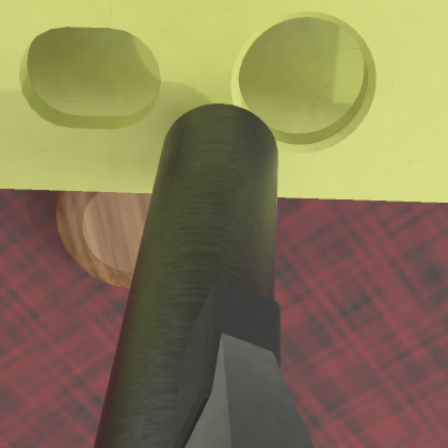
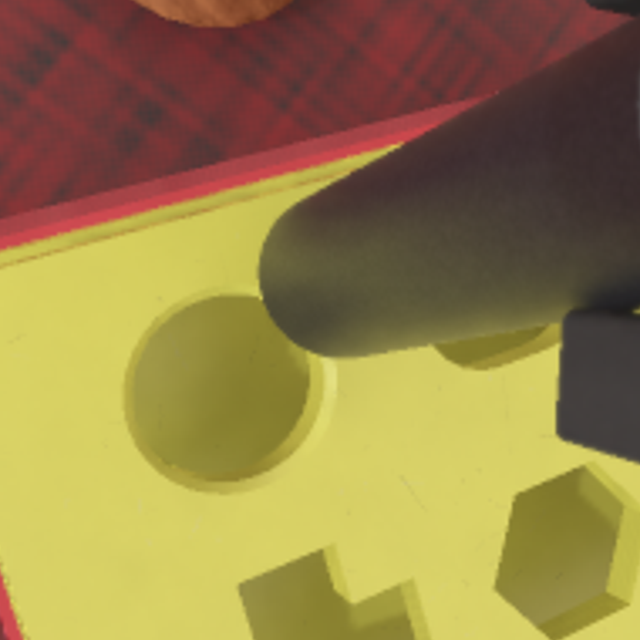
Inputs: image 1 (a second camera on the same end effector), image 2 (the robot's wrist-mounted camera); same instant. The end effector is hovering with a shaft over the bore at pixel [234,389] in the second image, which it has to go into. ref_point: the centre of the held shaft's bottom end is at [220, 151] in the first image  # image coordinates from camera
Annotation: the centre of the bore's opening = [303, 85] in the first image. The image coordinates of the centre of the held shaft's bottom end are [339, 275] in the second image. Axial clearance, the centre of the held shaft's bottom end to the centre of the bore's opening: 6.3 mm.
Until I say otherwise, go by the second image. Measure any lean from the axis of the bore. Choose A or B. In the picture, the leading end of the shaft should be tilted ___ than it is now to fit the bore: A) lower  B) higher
B

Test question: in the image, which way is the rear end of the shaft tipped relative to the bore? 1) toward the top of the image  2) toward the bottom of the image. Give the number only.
1

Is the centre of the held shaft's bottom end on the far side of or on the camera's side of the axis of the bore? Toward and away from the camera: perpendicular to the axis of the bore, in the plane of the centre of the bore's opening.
Far side

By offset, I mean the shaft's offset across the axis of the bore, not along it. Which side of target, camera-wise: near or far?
Far.

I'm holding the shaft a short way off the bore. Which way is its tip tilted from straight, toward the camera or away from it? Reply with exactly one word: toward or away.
away

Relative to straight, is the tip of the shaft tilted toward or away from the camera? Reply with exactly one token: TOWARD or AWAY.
AWAY
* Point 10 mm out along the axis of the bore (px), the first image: [307, 103]
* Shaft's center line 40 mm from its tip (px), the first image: [201, 300]
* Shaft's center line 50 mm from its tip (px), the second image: [533, 208]
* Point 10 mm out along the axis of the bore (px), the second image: [257, 400]
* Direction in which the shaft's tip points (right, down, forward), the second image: [-0.52, 0.14, 0.84]
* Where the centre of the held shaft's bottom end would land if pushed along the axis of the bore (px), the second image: [321, 273]
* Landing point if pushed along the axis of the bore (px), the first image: [221, 138]

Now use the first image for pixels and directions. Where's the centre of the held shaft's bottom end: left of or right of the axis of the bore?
Left

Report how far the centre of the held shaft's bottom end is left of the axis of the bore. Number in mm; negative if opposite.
14.4
